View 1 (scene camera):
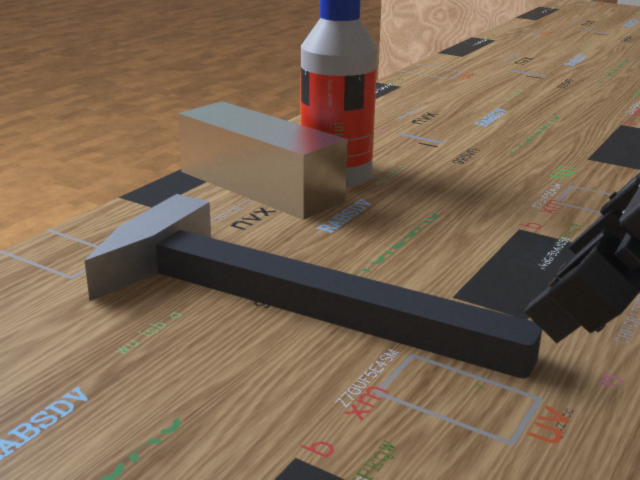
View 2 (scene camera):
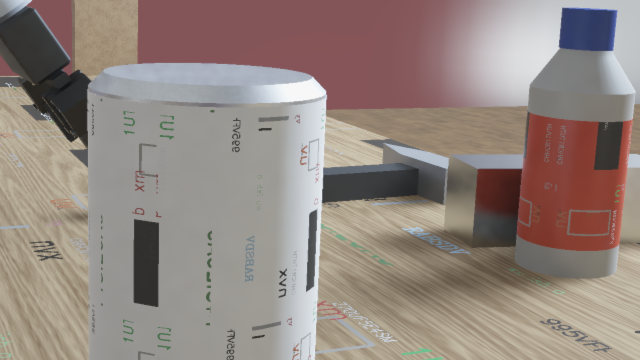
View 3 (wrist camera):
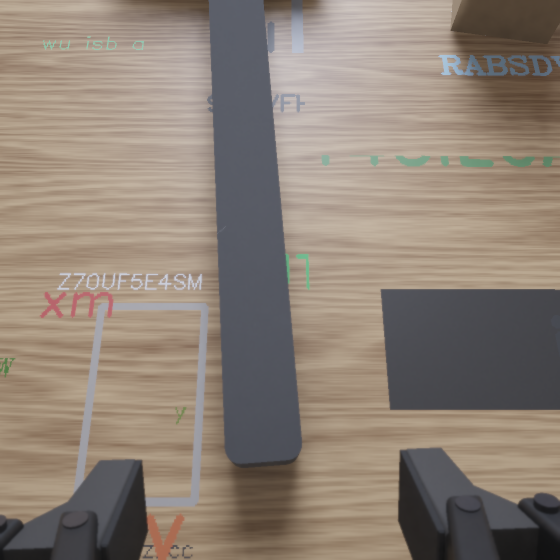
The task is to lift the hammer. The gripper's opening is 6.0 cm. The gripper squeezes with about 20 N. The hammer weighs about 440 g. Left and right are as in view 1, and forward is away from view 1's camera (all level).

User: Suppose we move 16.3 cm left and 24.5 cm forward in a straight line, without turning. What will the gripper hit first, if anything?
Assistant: The steel block
